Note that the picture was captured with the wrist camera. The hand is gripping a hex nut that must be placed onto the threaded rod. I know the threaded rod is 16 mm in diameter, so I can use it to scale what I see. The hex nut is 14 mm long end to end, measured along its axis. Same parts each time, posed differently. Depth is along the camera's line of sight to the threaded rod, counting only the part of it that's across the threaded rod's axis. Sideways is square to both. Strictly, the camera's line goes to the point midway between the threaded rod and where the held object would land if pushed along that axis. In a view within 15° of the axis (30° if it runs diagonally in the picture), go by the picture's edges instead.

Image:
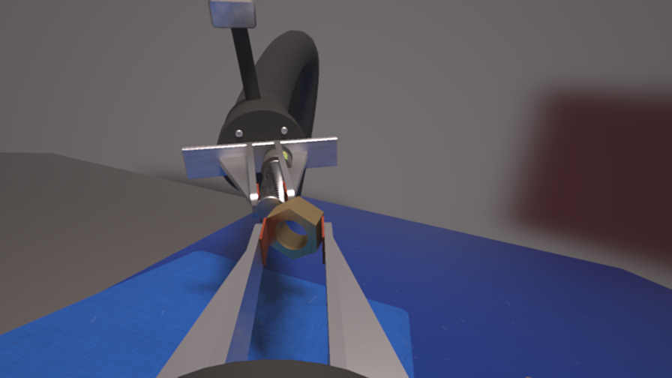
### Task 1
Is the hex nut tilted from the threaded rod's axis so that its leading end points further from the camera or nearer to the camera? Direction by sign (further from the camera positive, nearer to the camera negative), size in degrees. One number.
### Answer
-4.0
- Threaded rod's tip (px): x=270, y=210
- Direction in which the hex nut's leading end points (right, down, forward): [0.26, -0.42, 0.87]

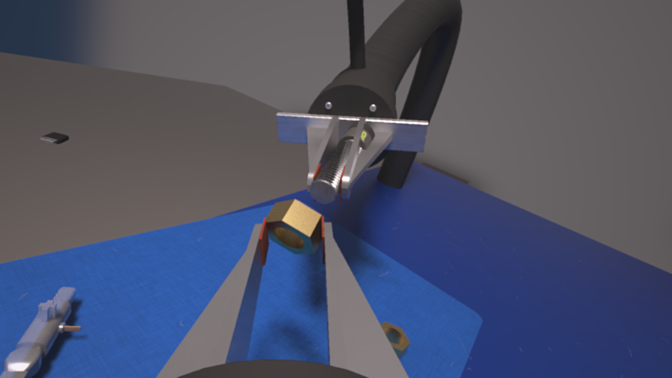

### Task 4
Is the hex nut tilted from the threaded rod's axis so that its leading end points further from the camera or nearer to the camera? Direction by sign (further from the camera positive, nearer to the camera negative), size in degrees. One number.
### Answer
-17.5
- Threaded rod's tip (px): x=322, y=192
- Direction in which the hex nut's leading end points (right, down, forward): [0.39, -0.71, 0.58]

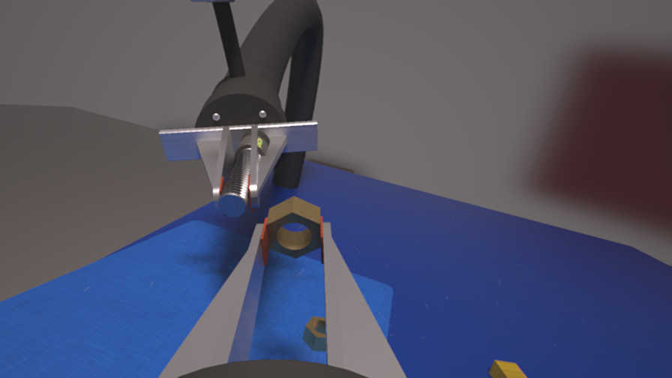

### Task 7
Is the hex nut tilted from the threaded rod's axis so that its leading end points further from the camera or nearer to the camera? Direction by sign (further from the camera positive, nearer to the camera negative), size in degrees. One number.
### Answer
-1.6
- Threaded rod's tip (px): x=232, y=205
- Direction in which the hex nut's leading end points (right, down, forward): [-0.03, -0.54, 0.84]

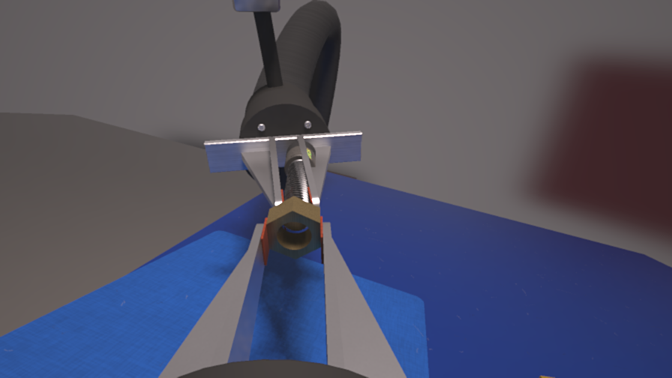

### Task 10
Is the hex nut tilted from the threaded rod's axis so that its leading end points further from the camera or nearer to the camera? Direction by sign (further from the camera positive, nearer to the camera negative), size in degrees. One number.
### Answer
0.0
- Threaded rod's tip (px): x=295, y=219
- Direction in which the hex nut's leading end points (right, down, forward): [-0.04, -0.50, 0.87]

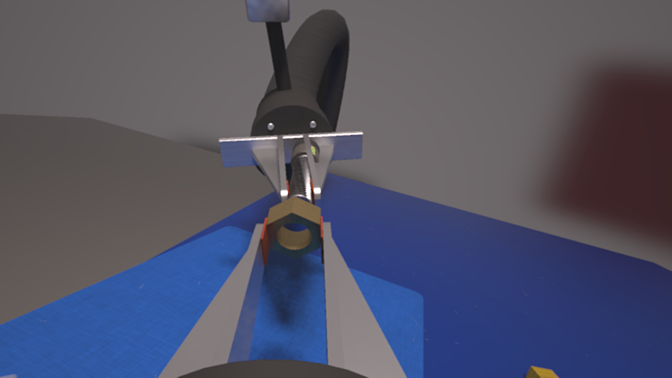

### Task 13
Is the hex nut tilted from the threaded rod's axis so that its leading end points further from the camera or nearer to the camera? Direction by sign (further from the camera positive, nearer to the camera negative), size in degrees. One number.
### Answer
-4.3
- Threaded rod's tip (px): x=298, y=206
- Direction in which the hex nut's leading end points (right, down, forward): [-0.01, -0.55, 0.83]

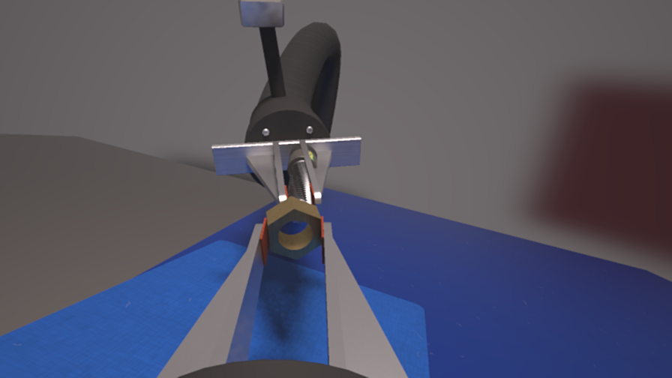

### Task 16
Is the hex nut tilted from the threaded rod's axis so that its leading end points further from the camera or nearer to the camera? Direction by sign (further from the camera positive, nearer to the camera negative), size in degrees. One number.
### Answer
1.6
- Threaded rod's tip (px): x=298, y=211
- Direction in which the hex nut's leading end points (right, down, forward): [-0.22, -0.43, 0.87]

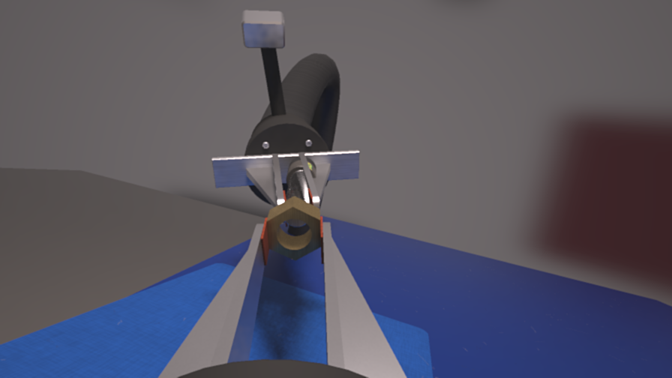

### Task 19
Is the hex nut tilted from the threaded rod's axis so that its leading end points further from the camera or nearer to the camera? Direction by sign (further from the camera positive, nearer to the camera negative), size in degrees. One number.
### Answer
-0.8
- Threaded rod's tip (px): x=296, y=214
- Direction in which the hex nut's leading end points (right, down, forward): [-0.05, -0.36, 0.93]

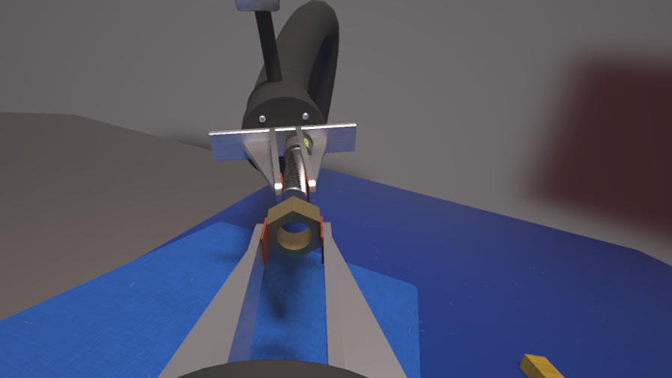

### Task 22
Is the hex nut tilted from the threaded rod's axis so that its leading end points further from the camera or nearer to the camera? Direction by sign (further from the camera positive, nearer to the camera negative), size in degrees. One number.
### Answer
0.6
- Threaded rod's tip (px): x=293, y=199
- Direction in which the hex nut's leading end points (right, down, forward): [-0.08, -0.49, 0.87]
